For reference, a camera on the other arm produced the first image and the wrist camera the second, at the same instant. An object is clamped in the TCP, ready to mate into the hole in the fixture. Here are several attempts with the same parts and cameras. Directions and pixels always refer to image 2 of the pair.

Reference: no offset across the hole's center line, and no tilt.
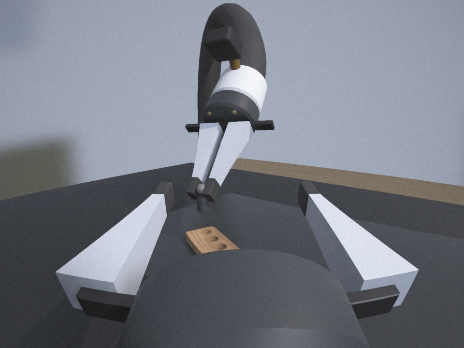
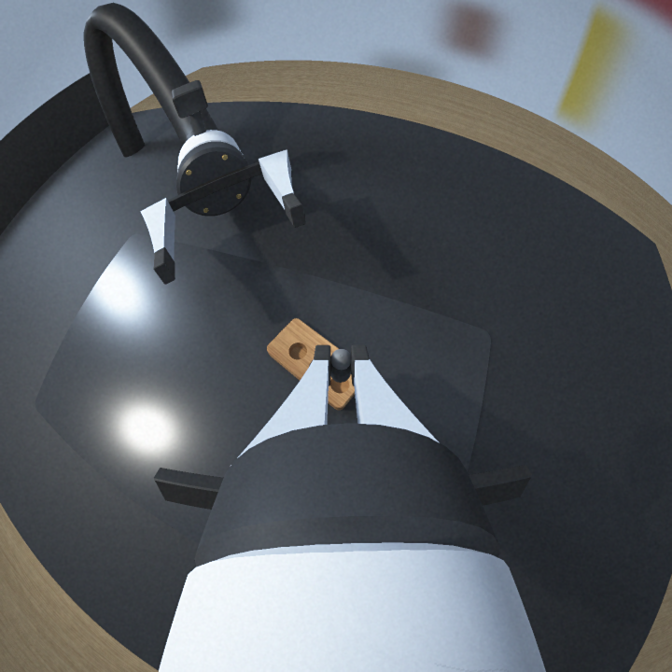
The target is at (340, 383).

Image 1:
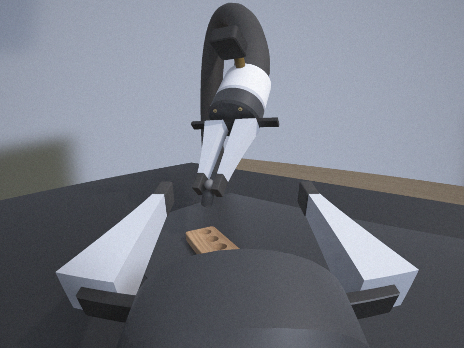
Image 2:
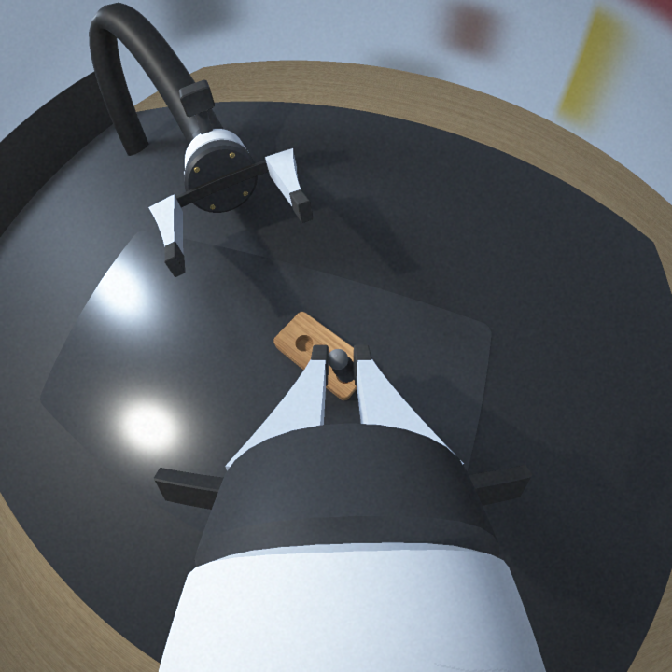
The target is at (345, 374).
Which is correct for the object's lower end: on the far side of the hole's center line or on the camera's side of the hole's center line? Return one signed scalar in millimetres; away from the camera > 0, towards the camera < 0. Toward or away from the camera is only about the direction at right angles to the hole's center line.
-8
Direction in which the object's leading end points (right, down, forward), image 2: [0.25, 0.42, 0.87]
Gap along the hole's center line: 29 mm
